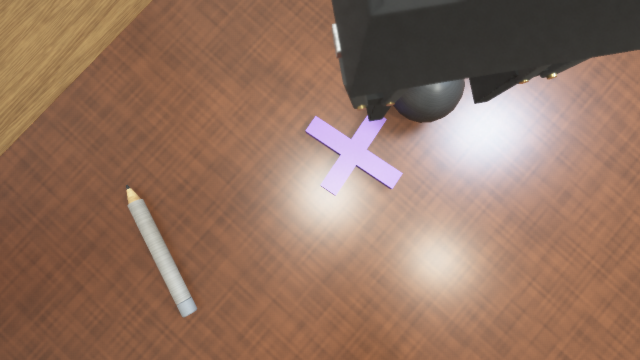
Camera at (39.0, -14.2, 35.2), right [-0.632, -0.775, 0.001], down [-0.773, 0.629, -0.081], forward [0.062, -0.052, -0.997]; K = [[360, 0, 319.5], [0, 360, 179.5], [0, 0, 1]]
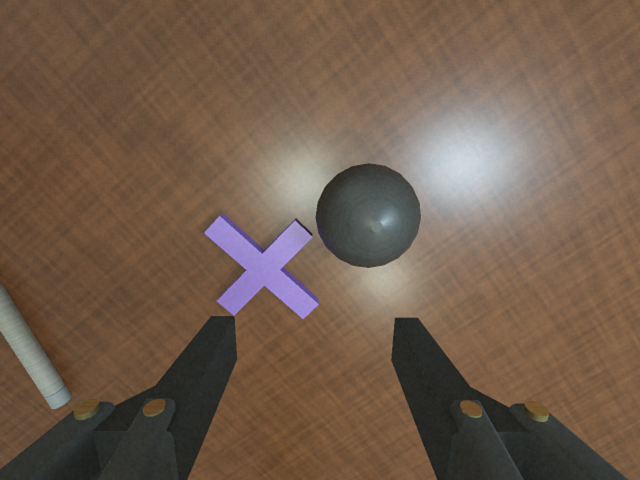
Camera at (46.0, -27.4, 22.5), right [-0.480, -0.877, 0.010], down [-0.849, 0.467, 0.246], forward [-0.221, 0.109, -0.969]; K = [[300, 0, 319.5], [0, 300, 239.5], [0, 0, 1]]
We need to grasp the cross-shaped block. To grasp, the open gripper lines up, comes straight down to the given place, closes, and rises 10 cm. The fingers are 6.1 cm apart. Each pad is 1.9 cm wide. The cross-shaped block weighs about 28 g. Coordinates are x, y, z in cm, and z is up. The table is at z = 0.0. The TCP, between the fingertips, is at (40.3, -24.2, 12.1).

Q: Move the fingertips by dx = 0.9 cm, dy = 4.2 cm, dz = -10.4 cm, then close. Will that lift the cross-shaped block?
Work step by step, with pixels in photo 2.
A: Open fingertips: (218, 273) and (301, 274)
Their height above the table: 1.7 cm
Way in: clear.
Between the pads: nothing. They close 0.7 cm short of it.
Answer: No

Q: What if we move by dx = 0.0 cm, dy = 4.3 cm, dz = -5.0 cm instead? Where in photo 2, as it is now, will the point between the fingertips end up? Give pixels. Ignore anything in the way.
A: (249, 321)
